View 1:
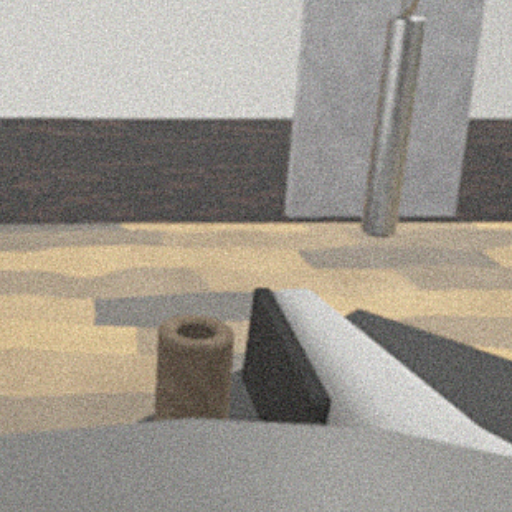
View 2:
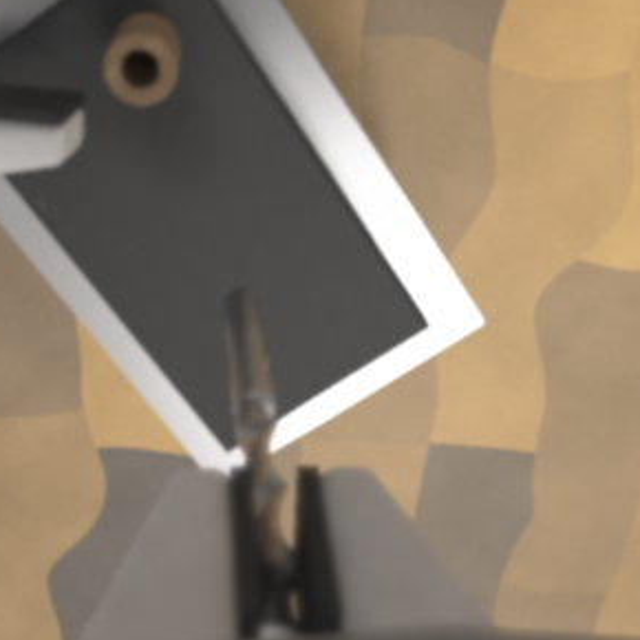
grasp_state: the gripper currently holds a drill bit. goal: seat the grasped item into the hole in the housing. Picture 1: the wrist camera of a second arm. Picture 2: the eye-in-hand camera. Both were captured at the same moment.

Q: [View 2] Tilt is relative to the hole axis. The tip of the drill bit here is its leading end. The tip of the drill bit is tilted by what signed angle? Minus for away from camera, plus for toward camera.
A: +2°

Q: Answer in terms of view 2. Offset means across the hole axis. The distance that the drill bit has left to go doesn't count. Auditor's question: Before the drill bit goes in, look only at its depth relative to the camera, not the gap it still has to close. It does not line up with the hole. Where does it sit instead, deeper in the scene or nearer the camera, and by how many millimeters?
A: Deeper in the scene, 29.3 mm

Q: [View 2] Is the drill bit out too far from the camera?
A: Yes

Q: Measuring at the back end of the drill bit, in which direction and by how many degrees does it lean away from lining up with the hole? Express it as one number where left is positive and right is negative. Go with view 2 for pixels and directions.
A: -2°

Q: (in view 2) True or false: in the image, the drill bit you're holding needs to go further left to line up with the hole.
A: True

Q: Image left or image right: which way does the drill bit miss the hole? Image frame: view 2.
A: Image right
